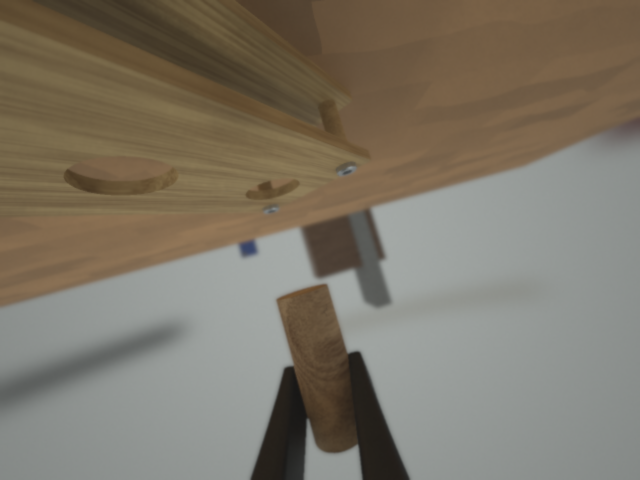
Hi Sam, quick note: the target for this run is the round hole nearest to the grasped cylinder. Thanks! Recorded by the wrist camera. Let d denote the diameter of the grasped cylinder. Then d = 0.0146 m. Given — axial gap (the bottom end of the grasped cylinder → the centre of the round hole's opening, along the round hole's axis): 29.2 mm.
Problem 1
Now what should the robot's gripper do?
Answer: It's lined up and straight, so push it straight in.

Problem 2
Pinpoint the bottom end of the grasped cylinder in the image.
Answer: (301, 291)

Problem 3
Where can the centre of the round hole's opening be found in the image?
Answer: (273, 189)

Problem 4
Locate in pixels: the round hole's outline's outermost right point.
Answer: (299, 183)

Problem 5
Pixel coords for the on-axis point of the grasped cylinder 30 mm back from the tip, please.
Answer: (333, 402)

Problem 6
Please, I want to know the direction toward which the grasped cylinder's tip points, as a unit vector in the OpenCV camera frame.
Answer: [-0.28, -0.96, 0.08]

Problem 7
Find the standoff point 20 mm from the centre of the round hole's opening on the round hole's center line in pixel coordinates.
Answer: (292, 258)

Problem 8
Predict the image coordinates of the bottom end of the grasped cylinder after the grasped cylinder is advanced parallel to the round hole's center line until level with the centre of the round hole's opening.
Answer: (273, 189)
